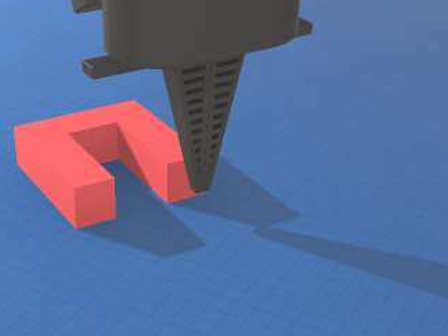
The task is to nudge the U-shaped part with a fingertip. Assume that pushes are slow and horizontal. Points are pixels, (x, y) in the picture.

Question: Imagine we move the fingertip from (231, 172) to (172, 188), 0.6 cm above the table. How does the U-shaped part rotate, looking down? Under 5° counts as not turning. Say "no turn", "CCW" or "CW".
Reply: CW
